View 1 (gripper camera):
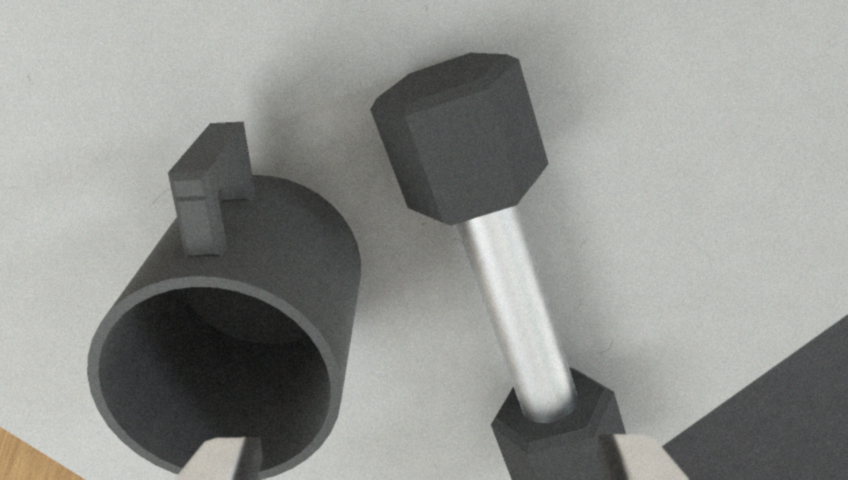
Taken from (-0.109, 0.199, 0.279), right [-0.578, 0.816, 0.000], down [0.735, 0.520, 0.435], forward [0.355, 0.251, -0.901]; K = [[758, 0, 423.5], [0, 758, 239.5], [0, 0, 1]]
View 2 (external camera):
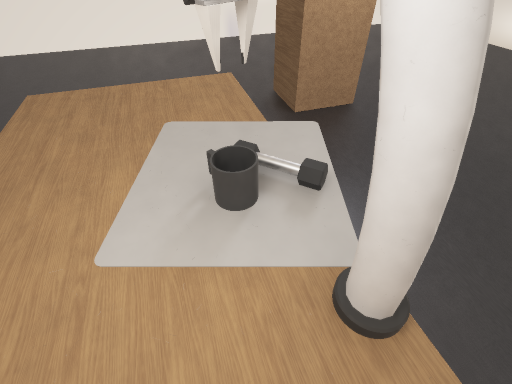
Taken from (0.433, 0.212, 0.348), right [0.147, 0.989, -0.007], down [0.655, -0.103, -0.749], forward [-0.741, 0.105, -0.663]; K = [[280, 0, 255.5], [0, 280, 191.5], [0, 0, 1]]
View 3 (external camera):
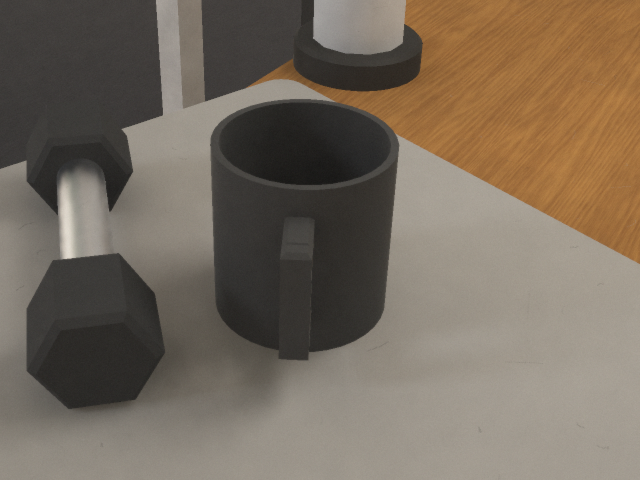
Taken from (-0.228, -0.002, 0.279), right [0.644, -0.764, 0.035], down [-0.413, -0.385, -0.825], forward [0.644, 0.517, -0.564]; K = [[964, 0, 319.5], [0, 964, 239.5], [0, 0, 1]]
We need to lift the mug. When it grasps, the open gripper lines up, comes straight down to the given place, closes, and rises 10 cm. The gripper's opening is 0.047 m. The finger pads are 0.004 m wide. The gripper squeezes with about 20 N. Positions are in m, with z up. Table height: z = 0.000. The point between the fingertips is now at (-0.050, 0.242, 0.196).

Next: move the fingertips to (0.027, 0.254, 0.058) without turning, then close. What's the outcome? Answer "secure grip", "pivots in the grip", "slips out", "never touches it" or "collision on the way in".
secure grip

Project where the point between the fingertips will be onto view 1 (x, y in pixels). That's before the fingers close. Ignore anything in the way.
(325, 332)

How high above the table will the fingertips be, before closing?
0.058 m
